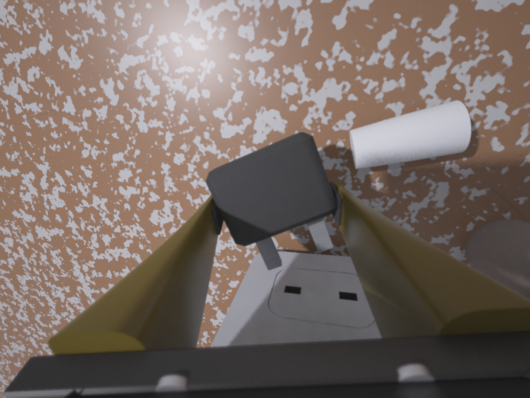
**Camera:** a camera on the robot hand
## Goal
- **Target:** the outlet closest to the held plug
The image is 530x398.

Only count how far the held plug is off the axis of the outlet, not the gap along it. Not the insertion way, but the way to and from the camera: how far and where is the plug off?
4.9 mm too far from the camera
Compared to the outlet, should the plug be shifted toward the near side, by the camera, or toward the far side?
Toward the near side, 4.9 mm.
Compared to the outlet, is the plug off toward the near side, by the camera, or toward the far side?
Toward the far side, 4.9 mm.
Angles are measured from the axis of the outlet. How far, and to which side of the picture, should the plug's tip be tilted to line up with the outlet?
20.2° to the left
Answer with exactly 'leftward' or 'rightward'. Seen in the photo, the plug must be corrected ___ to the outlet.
rightward
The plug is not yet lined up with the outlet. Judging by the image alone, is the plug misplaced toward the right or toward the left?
Toward the left
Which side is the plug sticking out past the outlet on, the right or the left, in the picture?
left
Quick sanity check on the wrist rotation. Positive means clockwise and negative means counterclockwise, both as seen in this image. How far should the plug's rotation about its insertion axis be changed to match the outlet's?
12.4°
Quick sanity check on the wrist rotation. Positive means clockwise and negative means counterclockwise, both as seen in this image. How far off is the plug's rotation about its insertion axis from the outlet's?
-12.4°
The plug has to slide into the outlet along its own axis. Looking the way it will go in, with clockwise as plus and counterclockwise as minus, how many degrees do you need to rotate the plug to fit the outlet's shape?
+12.4°
